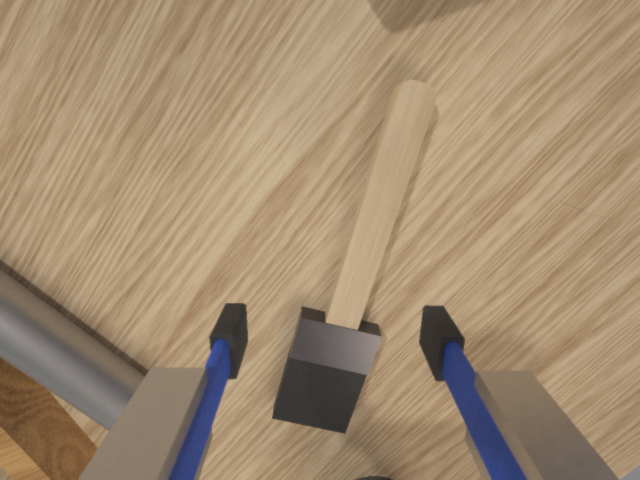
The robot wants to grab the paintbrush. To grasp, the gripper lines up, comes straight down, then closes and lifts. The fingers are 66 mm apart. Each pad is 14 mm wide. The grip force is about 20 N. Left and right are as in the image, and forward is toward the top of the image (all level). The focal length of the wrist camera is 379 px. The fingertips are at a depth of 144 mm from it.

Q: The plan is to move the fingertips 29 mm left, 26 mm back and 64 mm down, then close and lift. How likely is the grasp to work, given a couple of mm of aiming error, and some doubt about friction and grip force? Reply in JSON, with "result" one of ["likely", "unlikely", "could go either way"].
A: {"result": "unlikely"}

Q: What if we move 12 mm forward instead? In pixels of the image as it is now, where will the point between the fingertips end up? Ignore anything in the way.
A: (334, 294)

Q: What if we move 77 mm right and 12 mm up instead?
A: (553, 341)

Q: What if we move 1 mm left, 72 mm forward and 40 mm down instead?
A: (330, 124)

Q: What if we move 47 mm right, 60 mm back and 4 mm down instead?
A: (439, 438)
